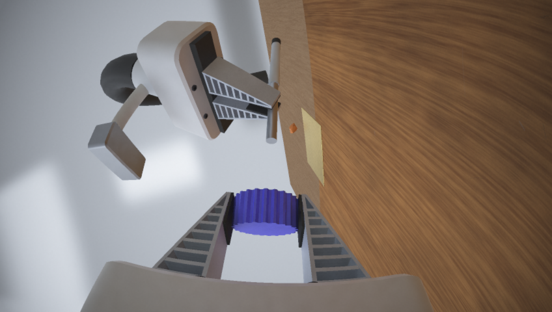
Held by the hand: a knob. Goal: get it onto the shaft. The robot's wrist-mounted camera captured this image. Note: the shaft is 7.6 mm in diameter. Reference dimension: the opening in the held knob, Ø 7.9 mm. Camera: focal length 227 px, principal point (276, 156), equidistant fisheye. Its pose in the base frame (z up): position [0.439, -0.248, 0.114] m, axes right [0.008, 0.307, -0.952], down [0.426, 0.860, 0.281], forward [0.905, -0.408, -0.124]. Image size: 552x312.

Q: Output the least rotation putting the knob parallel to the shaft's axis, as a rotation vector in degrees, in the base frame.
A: [0, 0, 0]
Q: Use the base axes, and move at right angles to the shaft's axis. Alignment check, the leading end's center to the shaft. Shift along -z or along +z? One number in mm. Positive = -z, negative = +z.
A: 0
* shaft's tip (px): (271, 140)
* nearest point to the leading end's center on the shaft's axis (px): (268, 205)
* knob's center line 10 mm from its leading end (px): (265, 217)
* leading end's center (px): (266, 200)
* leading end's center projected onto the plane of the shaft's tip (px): (269, 132)
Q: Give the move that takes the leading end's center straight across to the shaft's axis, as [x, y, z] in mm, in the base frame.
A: [9.9, 1.2, -0.5]
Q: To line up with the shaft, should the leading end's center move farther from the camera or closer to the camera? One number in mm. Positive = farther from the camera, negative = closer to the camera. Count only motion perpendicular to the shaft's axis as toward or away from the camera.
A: 10
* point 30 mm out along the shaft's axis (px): (269, 181)
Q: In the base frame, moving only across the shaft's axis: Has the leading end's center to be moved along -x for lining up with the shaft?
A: no
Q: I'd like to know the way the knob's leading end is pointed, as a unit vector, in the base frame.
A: [0.09, -0.94, -0.33]
